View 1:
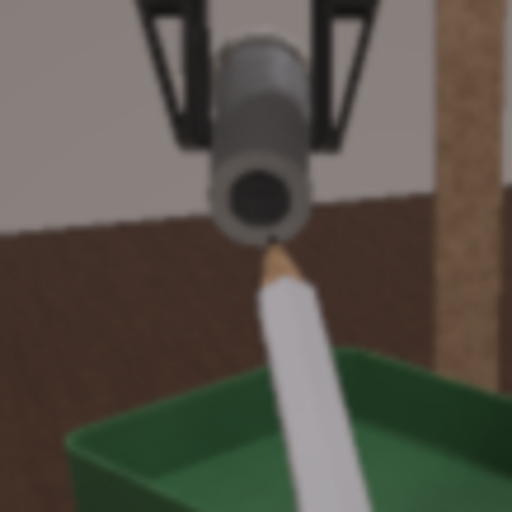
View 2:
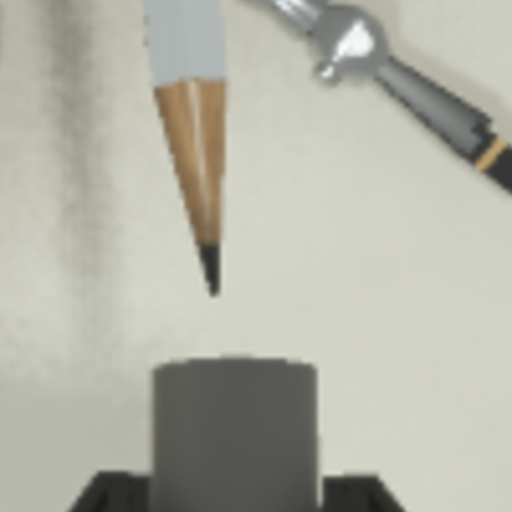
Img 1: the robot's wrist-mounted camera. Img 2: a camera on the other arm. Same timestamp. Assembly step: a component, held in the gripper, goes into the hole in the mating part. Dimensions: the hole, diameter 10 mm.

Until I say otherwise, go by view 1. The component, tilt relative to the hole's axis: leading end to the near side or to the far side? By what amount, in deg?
4.9° to the far side
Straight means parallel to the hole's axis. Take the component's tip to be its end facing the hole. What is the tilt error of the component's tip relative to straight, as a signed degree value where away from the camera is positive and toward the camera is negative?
+4.9°
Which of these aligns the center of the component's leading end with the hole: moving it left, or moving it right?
left
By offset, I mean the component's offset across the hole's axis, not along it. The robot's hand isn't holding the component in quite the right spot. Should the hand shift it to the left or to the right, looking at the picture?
It should shift it to the left.
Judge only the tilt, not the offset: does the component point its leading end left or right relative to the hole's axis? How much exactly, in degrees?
6.1° left
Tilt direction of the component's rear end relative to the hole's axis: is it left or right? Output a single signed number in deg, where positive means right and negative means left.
6.1
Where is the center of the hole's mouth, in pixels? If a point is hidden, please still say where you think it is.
[259, 199]
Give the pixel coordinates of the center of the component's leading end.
[271, 236]
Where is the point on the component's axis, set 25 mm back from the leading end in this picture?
[291, 321]
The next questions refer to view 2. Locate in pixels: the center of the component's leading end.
[214, 296]
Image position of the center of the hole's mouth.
[234, 371]
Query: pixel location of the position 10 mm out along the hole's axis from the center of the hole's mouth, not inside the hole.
[233, 267]
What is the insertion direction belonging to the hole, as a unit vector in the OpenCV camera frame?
[0.01, 1.00, -0.07]
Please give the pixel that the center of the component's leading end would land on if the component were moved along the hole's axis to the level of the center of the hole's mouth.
[215, 374]
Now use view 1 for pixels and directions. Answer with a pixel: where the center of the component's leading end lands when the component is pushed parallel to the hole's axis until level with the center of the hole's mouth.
[272, 209]
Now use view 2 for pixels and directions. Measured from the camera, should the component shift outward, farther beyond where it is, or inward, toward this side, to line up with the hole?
Inward
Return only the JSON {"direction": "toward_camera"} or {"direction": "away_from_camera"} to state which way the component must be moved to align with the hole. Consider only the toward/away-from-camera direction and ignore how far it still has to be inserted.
{"direction": "toward_camera"}
